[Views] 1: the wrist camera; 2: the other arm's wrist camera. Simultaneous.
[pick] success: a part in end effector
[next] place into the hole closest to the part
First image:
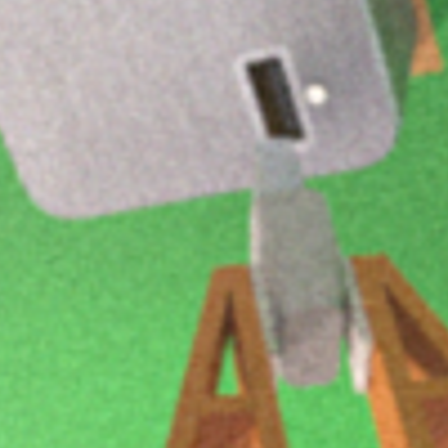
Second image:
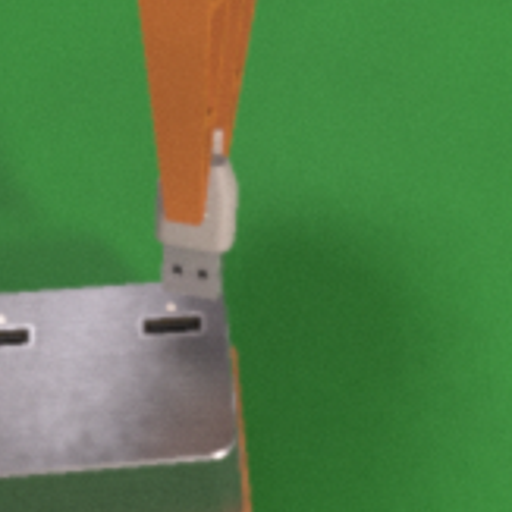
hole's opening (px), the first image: (275, 101)
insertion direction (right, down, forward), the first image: [0.26, -0.65, 0.71]
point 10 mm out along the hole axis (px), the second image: (168, 291)
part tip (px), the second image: (192, 291)
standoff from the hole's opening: 10 mm
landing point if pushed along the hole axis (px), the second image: (195, 324)
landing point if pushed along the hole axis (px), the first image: (284, 136)
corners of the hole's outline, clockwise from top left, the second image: (142, 319), (200, 315), (201, 331), (143, 335)
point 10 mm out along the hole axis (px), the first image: (262, 145)
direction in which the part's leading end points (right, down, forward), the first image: [-0.04, -0.69, 0.73]
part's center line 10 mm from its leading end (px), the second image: (194, 248)

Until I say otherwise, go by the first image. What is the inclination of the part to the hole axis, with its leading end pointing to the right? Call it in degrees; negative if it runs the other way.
-17
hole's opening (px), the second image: (171, 325)

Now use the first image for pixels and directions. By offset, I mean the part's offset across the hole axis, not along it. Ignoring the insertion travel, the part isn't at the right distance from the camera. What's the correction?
Bring it closer to the camera.

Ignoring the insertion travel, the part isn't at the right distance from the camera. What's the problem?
It's too far from the camera.
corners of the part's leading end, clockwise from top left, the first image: (254, 140), (293, 136), (289, 218), (252, 221)
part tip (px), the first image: (272, 180)

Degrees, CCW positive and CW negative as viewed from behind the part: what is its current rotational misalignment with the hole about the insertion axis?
-18°

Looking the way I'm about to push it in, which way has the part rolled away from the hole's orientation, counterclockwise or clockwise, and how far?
Clockwise, 18°.
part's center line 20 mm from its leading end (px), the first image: (297, 286)
